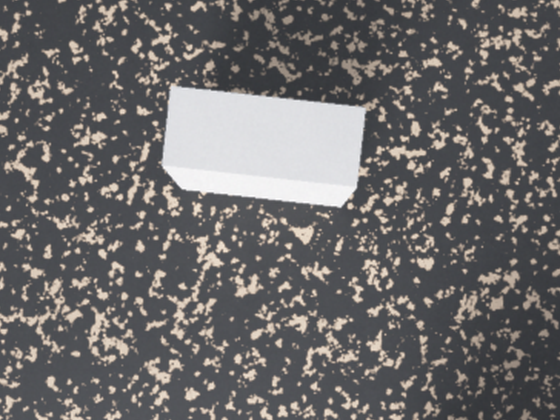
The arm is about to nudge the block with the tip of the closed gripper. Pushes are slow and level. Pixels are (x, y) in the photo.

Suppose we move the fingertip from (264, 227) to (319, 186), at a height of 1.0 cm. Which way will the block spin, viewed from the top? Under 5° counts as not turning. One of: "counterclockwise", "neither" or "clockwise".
counterclockwise
